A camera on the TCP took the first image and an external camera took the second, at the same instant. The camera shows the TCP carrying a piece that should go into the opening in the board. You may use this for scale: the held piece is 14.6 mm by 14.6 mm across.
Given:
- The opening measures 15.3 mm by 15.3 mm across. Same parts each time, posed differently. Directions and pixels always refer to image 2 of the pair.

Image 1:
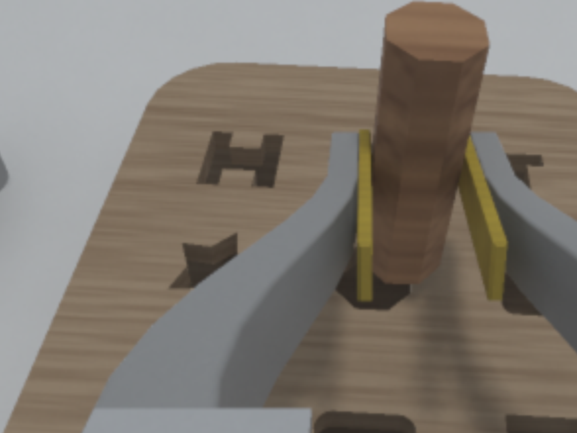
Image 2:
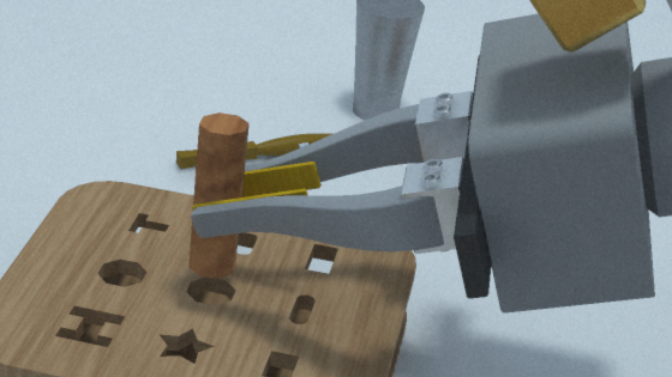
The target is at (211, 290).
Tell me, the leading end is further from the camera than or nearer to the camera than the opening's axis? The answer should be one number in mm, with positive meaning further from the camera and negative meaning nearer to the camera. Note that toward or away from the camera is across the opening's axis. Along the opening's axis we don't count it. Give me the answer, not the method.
5.2

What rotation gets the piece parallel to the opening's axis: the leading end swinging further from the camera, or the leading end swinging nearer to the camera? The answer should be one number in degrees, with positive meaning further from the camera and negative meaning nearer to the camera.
2
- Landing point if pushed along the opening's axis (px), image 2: (211, 281)

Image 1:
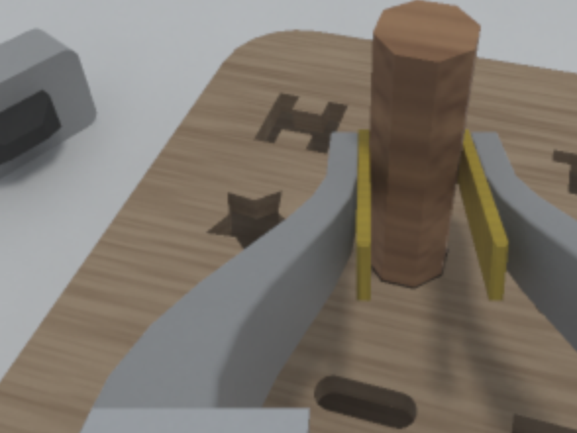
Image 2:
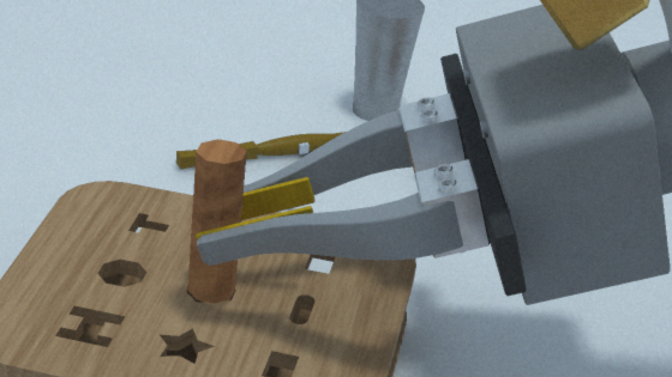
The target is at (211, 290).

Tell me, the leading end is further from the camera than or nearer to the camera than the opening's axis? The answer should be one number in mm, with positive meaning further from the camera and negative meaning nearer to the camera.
0.0

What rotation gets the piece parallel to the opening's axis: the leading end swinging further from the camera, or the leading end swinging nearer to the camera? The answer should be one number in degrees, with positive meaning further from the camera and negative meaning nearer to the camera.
1
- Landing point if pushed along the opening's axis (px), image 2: (211, 290)

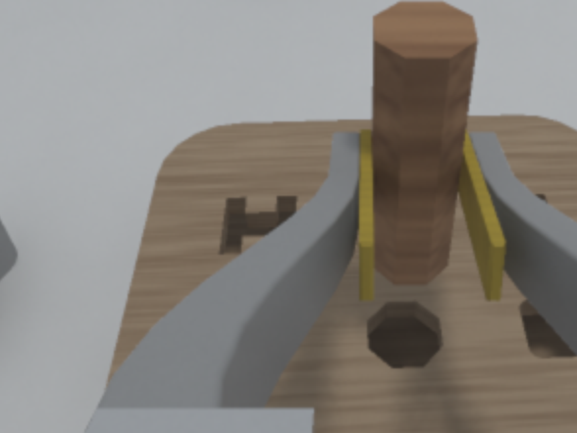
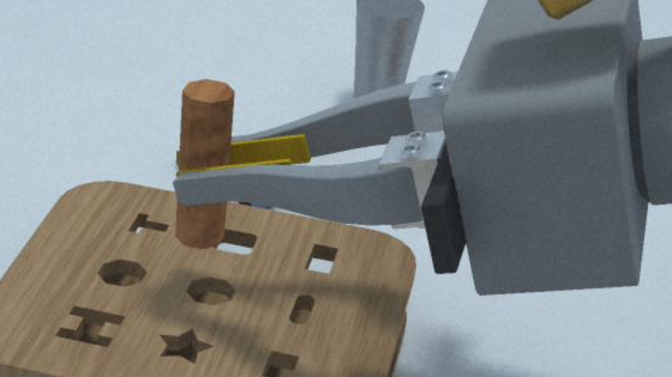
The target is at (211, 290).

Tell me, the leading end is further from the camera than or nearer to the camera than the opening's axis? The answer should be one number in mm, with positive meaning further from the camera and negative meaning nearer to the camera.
1.6

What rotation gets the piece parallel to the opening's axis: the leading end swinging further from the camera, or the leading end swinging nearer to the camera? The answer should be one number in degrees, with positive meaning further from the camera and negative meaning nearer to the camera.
0
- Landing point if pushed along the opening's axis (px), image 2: (196, 287)

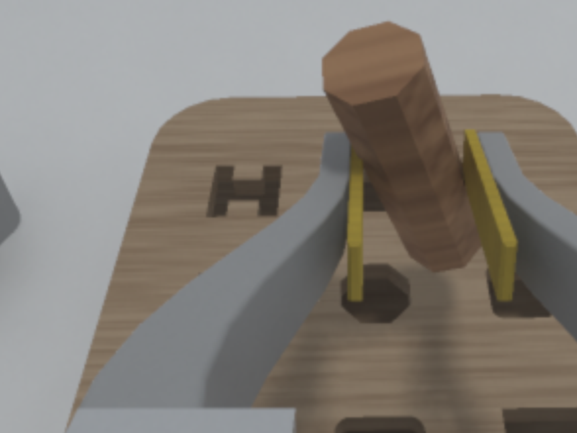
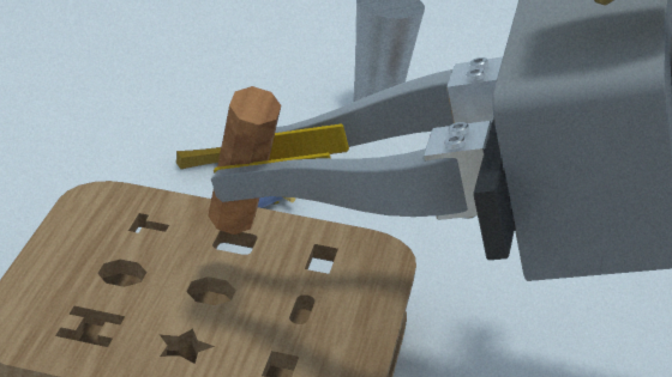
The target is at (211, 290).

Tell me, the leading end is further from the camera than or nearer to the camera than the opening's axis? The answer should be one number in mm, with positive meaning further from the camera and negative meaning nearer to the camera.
12.5

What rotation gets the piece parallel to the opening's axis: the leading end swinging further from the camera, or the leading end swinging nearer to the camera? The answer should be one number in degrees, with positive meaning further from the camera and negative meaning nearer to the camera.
-18
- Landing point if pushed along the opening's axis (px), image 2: (227, 270)

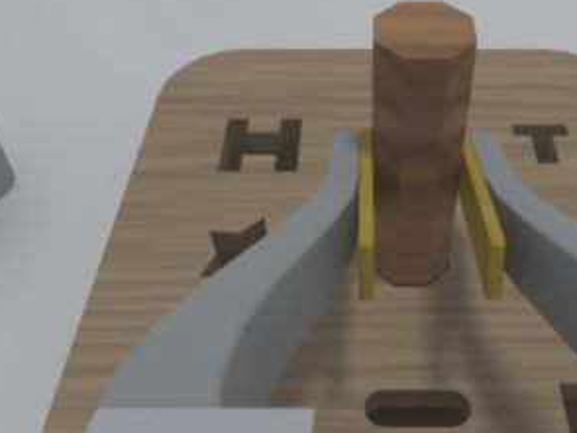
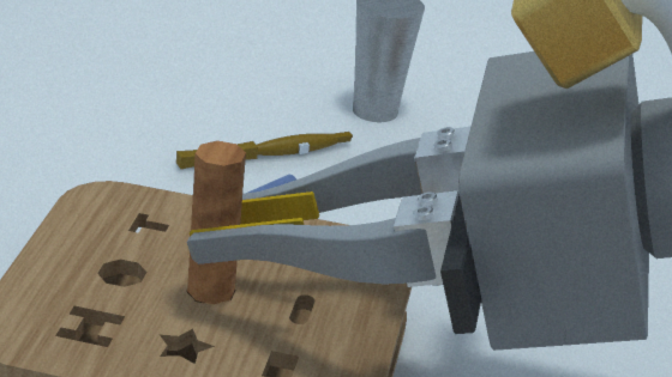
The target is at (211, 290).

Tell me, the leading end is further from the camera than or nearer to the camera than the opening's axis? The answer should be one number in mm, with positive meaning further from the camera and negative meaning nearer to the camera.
0.0

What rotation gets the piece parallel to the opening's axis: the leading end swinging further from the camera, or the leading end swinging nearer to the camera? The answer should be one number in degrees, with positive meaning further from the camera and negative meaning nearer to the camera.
0
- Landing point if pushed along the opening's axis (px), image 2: (211, 290)

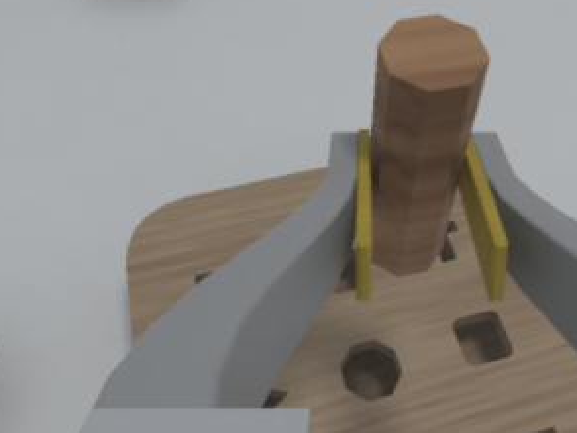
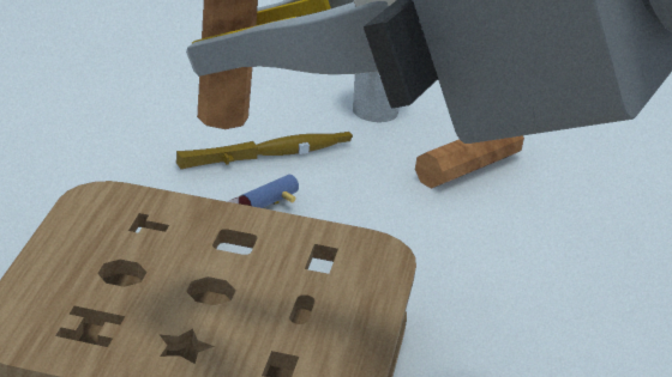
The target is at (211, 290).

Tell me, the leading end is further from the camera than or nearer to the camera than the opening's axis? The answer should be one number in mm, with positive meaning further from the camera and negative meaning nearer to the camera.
3.5

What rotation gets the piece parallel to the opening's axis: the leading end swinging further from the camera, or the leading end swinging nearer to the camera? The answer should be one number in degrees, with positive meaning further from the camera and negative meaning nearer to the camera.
0
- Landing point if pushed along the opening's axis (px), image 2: (211, 284)
